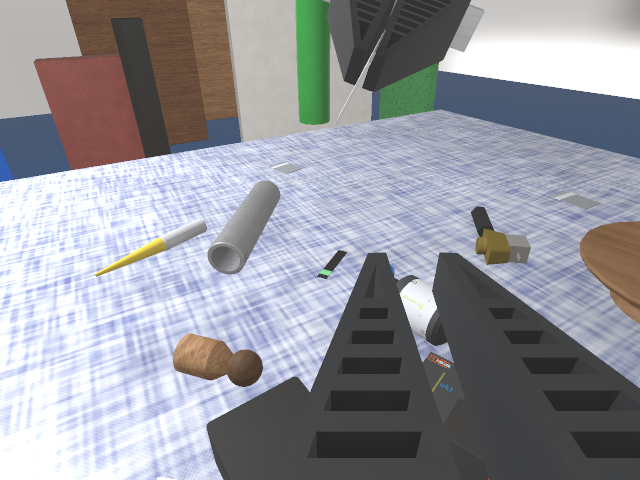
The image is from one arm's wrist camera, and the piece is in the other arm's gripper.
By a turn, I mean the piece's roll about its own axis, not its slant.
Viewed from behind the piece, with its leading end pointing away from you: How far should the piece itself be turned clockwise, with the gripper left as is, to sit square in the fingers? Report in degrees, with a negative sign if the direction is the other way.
10.2

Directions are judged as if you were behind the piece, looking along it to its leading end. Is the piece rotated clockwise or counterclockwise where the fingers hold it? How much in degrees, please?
Counterclockwise, 10.2°
